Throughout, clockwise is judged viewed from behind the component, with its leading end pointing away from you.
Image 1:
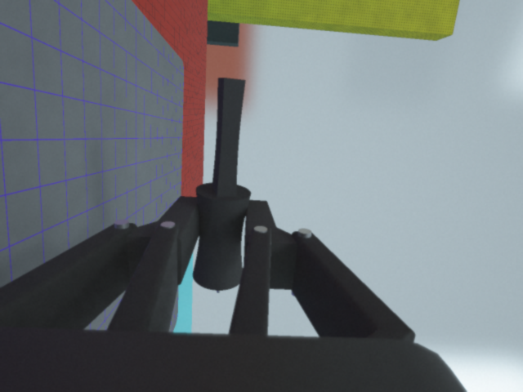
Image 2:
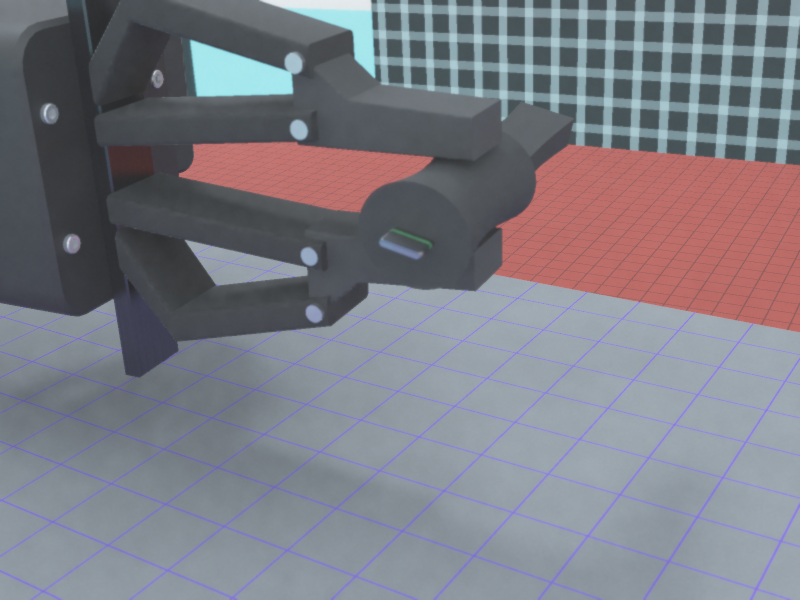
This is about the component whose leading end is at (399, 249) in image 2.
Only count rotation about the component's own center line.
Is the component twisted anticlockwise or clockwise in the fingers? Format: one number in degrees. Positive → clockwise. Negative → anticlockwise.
-14.1
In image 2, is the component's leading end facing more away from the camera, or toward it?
Toward
